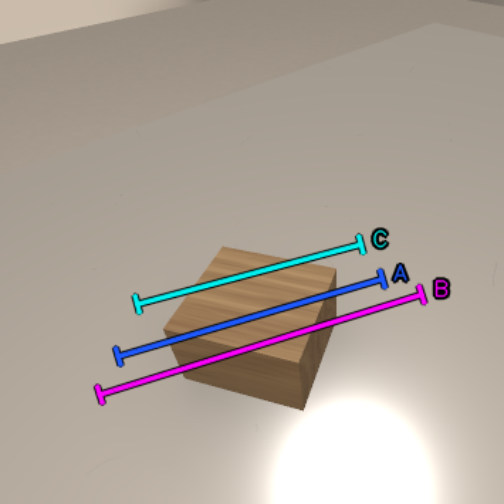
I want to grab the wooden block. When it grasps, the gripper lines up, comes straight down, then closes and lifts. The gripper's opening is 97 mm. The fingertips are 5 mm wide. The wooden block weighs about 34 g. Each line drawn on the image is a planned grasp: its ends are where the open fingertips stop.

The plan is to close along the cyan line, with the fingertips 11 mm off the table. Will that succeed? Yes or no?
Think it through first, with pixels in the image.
Open fingertips: (137, 304) and (361, 244)
Way in: clear.
The fingers overlap it by 18 mm from their tips.
They only catch its edge, so the first finger pushes it aside.
Answer: No
